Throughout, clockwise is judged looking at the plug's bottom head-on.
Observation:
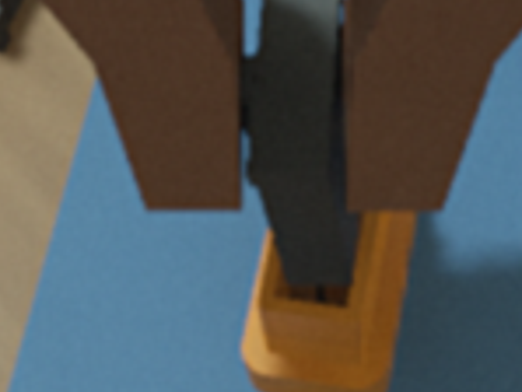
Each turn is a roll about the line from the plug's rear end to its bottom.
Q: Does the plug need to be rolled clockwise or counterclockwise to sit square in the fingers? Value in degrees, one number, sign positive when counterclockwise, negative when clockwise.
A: -3.9
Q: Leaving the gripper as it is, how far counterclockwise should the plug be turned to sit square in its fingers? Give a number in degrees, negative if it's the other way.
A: -3.9
